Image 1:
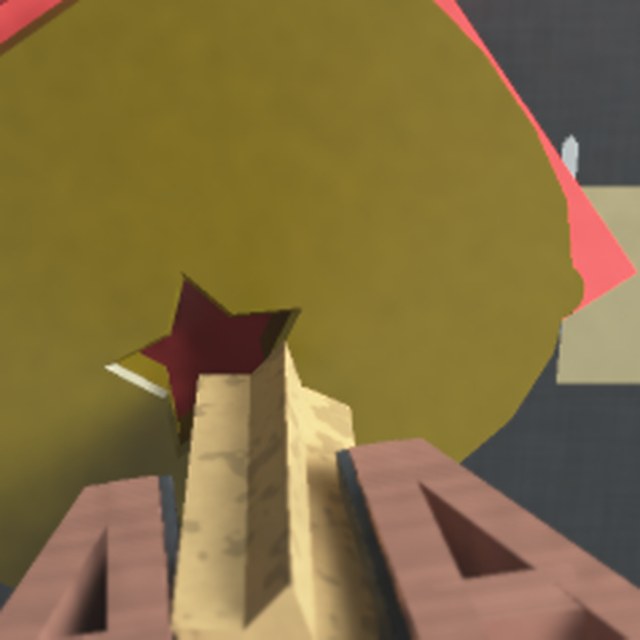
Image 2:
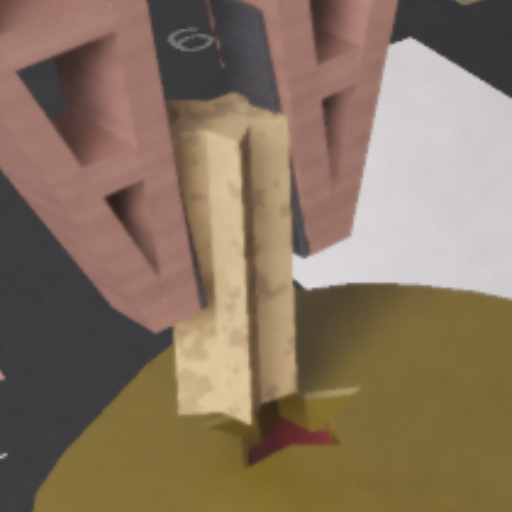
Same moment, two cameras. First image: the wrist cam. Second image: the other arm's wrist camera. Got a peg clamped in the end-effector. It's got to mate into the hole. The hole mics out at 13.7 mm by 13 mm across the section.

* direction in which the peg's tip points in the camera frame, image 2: [-0.07, 0.86, 0.51]
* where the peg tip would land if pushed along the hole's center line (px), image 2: [240, 427]
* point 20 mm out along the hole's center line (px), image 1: [242, 535]
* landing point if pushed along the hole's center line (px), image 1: [262, 386]
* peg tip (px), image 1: [269, 413]
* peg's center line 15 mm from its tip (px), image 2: [225, 249]
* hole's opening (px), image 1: [212, 366]
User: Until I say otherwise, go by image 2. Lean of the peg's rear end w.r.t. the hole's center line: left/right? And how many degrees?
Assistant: 8° right
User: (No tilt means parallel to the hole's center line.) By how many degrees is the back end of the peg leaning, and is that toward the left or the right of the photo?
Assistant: 8°, toward the right.
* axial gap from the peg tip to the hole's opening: 3.8 mm
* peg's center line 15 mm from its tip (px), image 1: [269, 534]
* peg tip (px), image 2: [233, 393]
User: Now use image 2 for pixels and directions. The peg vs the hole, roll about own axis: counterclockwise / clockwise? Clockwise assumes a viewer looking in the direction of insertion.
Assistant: clockwise
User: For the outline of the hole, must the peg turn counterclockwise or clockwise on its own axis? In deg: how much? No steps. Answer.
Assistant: 27° counterclockwise
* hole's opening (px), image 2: [284, 419]
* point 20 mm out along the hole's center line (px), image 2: [246, 233]
